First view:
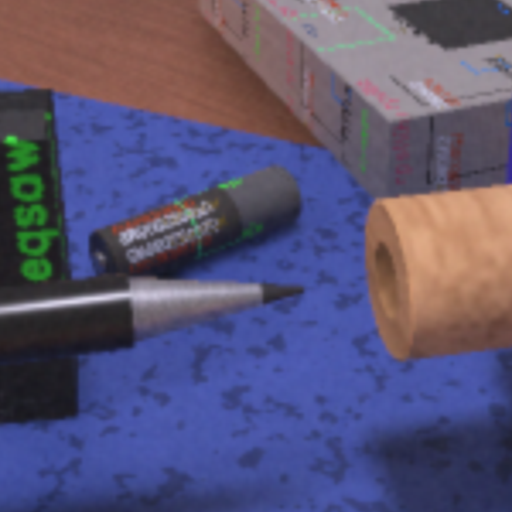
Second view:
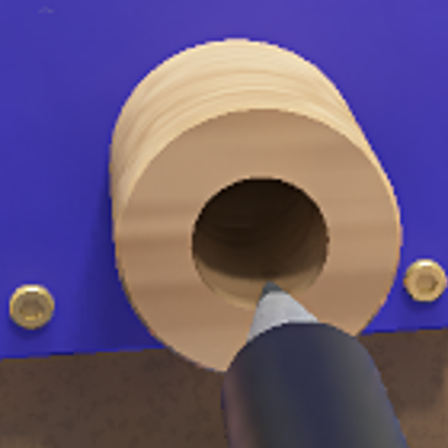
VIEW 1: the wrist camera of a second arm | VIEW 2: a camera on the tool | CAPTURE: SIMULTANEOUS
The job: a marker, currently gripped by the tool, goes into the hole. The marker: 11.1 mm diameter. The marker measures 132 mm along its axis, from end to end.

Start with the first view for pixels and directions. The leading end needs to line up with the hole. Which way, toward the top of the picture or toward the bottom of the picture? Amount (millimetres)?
0.1 mm down
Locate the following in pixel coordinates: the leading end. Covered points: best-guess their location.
(302, 289)
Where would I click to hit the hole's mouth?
(386, 279)
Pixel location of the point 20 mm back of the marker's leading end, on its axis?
(171, 305)
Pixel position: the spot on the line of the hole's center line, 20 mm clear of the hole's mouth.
(257, 295)
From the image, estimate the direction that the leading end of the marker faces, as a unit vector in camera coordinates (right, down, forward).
[0.99, -0.10, 0.13]
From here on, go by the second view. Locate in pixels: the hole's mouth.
(260, 243)
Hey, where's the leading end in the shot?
(270, 288)
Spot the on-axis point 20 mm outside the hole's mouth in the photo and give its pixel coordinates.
(281, 313)
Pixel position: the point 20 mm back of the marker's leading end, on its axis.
(293, 368)
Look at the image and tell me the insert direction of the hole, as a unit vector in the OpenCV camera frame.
[-0.20, -0.25, 0.95]
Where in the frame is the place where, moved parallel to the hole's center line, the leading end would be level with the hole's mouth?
(257, 244)
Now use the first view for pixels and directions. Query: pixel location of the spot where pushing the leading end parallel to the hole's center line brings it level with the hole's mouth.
(385, 279)
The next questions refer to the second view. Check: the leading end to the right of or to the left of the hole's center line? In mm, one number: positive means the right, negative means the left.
-0.3
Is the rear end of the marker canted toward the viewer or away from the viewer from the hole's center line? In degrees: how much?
0°
